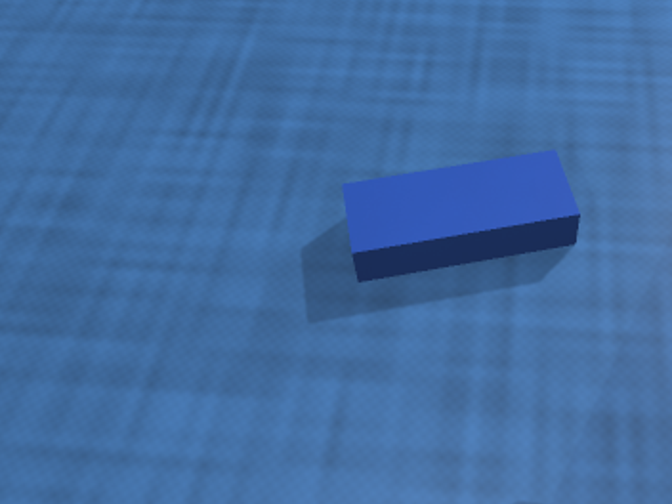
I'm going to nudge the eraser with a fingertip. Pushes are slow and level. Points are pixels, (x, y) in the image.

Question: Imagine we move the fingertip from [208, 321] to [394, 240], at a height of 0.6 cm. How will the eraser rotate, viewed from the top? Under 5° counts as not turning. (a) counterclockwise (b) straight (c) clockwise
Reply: b
